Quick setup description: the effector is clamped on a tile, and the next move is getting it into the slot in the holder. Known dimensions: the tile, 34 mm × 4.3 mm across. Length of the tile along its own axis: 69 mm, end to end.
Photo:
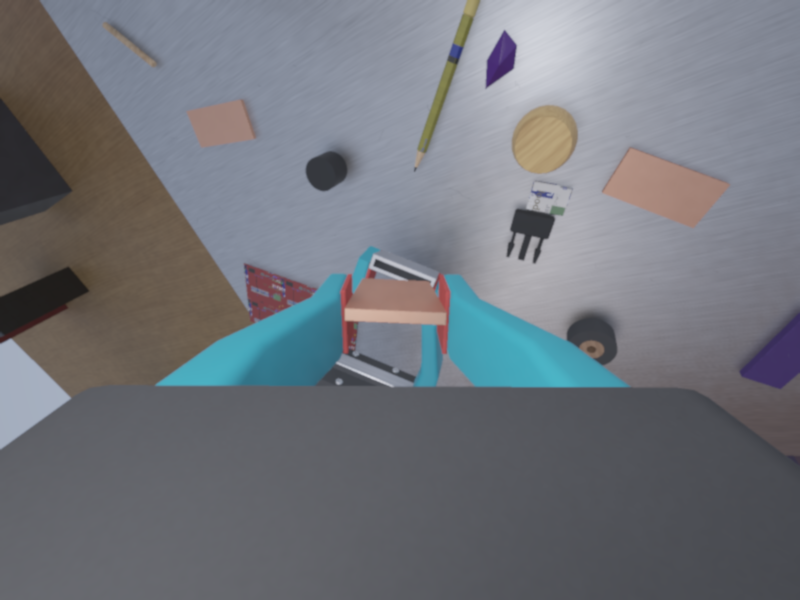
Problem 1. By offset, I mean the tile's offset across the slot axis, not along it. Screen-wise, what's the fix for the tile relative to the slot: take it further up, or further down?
Take it further up on the screen.
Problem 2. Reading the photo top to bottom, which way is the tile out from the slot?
Toward the bottom
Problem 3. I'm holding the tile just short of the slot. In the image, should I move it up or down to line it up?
up
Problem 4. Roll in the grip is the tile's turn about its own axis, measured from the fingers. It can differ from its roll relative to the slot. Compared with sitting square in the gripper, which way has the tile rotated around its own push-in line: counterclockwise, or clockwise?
It has rotated clockwise, by 2 degrees.
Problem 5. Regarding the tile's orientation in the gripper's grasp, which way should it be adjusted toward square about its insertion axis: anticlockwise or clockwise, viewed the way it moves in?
Anticlockwise
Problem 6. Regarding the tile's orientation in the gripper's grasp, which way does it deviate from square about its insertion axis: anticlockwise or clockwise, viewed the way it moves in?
Clockwise
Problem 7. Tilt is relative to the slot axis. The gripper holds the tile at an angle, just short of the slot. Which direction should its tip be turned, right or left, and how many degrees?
Right, 9 degrees
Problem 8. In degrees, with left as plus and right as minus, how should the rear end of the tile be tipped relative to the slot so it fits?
+9°
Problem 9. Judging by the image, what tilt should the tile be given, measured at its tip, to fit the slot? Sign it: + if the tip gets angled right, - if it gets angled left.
9°
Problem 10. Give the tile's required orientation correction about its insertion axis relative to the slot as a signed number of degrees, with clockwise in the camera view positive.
18°
